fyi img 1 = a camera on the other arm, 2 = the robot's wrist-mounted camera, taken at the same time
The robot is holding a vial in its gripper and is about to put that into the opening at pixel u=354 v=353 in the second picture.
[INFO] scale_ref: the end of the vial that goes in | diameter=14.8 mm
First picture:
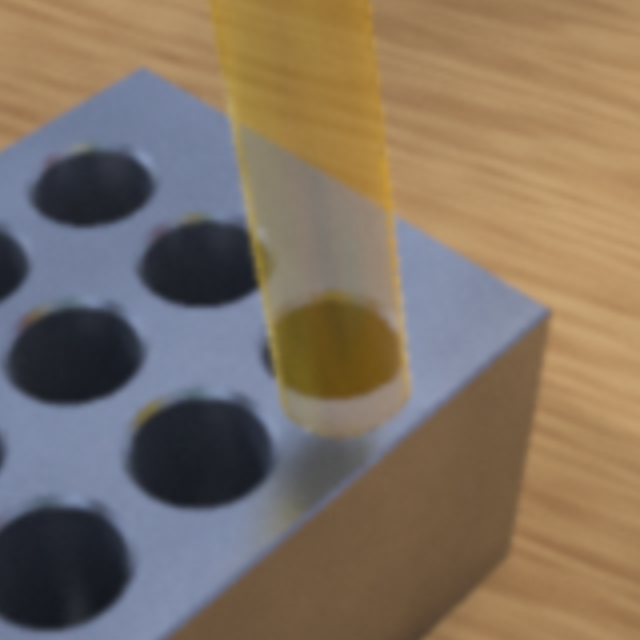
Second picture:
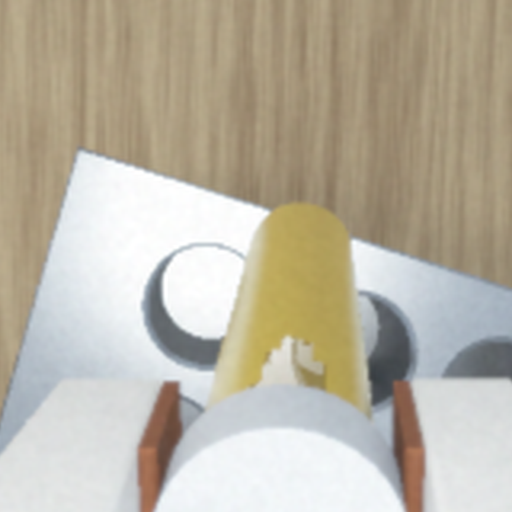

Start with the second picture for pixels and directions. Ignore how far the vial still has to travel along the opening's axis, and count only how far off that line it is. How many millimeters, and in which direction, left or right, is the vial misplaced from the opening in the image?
8 mm, left
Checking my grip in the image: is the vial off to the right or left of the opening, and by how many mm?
Left, 8 mm
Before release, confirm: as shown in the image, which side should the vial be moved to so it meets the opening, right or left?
Right
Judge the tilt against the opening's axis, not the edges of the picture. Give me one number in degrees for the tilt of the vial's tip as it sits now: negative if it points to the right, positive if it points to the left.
-4°
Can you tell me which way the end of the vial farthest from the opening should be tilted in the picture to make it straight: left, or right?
Right
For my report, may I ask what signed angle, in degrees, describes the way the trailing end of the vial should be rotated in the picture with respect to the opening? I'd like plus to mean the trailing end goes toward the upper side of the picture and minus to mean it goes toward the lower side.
+10°
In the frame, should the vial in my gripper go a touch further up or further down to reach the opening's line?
down
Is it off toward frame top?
Yes
